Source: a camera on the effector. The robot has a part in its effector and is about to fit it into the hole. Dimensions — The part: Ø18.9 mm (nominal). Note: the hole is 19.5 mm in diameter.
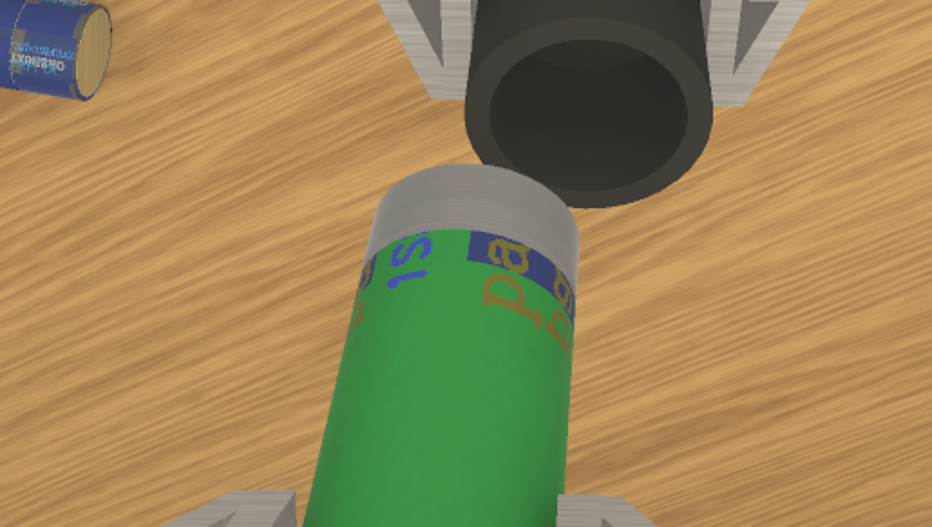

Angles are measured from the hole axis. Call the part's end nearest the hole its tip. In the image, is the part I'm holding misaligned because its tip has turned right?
Yes
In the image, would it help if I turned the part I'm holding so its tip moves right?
No
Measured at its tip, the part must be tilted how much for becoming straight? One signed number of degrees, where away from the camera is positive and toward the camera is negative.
+3.3°
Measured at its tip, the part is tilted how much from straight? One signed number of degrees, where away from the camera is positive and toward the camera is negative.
-3.3°
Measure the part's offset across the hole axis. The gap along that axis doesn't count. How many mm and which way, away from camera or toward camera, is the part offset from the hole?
4 mm away from the camera.
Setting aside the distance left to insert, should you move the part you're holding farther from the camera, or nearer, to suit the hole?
Nearer
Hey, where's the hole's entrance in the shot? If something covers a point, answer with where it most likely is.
[588, 119]
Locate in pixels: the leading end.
[477, 228]
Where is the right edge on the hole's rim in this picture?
[686, 124]
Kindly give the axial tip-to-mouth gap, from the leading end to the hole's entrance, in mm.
12
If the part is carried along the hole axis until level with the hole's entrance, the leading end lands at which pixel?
[486, 141]
